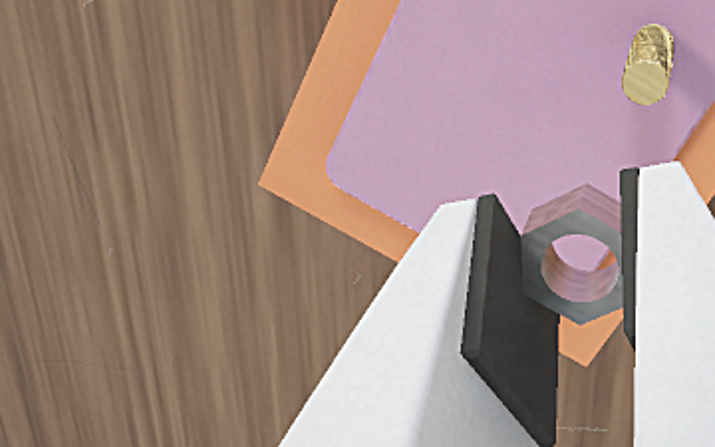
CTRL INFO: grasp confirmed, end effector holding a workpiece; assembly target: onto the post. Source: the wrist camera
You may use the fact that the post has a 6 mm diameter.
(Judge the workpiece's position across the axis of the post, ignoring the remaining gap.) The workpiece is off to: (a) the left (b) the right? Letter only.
a
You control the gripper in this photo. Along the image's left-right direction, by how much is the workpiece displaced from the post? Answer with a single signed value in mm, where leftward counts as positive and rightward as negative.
+1.9 mm
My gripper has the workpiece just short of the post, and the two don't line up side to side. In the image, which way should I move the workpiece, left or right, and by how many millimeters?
Right, 1.9 mm
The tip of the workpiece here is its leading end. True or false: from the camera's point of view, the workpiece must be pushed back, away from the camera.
False
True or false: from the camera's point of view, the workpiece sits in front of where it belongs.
False
